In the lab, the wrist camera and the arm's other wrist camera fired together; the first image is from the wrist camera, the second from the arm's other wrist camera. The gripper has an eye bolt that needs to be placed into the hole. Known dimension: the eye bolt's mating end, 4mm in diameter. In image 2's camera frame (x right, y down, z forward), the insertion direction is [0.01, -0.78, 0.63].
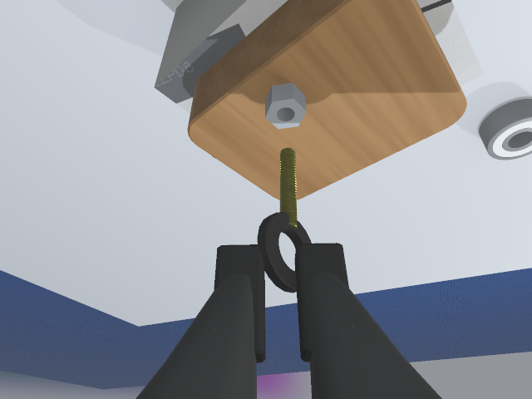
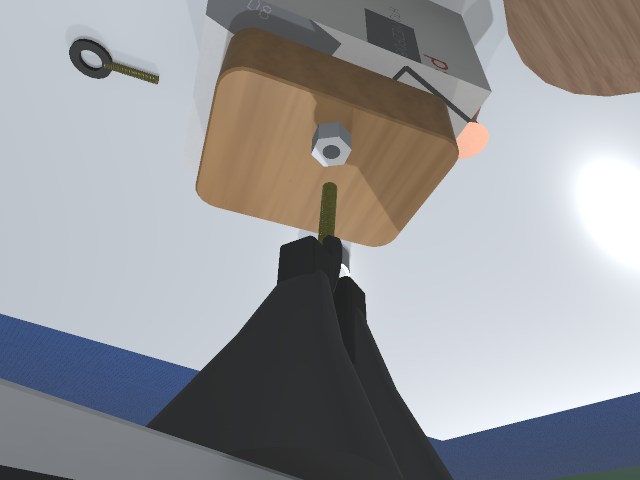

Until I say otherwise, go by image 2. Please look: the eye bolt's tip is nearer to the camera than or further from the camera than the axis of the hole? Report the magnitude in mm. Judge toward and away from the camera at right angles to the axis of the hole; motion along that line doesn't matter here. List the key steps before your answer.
Image 2: tip at x=329, y=187, hole at x=331, y=152
Image 1: tip at x=287, y=152, hole at x=285, y=114
Let g be the gap along the axis, d the offset away from image 2's camera, and s the offset to the right in image 2
s ≈ -0.2 mm
In image 2 it looks 9.0 mm out along the axis: 0.64 g + 0.77 d = 9.0
In image 1 it looks 0.1 mm across the axis (right is positive): 0.84 d + 0.54 s = 0.1
Solving: g = 13.8 mm, d = 0.2 mm
=> further, 0.2 mm
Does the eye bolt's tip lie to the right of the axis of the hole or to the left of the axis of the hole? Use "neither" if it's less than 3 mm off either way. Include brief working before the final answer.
Tip at x=329, y=187, hole at x=331, y=152
Gap along the axis ≈ 13.9 mm
Pushed straight in, it lands at x=330, y=152
Its miss has a component of 0.8 px to the left
Scale that way ≈ 3.54 px/mm
Offset = 0.8 / 3.54 = 0.2 mm
=> neither
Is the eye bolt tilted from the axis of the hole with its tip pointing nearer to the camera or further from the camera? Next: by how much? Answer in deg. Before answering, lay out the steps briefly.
If it were straight, the eye bolt would be seen about 44° from end-on
It's seen about 43° from end-on
Its rear end leans 44 - 43 = 1° nearer to the camera, so its tip points further from the camera
=> further, 1°
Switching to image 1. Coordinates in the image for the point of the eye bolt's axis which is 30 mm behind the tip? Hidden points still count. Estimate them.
x=288, y=261
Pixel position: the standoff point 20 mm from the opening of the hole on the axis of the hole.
x=288, y=169
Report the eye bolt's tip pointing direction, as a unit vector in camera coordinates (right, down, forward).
[0.02, -0.83, 0.55]
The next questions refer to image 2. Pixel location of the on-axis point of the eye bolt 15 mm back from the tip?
x=326, y=230
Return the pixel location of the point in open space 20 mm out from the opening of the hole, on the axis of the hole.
x=330, y=203
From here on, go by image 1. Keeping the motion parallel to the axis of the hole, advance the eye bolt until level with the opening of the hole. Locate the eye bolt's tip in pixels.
x=286, y=115
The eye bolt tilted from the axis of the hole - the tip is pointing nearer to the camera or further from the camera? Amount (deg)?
nearer, 2°
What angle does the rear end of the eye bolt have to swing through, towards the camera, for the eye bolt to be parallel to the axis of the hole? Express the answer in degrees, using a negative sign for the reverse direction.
2
